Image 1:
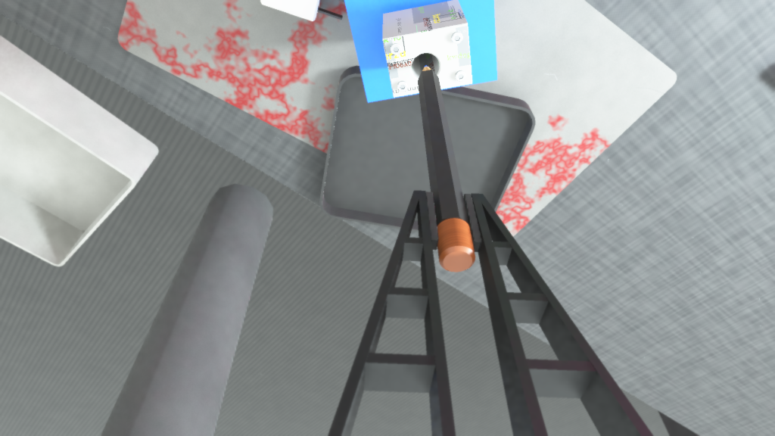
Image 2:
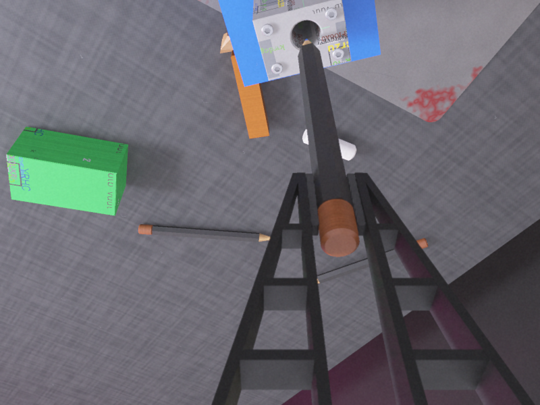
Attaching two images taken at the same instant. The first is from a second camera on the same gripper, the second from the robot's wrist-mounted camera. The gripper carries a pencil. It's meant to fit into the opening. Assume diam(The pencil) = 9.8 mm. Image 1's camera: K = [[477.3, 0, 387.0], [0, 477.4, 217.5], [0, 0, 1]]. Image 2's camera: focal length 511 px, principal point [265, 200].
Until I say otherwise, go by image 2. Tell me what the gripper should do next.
It's lined up and straight, so push it straight in.
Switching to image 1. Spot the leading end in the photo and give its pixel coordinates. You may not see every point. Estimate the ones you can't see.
[425, 66]
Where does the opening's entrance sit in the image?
[425, 67]
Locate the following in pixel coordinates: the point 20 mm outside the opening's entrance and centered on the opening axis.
[428, 84]
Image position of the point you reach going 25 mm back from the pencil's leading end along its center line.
[429, 88]
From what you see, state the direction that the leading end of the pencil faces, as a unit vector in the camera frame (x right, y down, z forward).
[0.00, -0.63, 0.77]
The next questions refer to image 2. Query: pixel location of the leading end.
[306, 39]
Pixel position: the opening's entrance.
[306, 35]
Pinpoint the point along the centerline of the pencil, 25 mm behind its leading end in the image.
[310, 62]
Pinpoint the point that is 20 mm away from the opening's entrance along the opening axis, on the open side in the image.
[309, 53]
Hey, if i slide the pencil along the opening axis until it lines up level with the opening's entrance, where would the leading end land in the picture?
[306, 38]
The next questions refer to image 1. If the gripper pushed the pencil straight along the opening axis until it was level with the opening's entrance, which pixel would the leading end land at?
[425, 64]
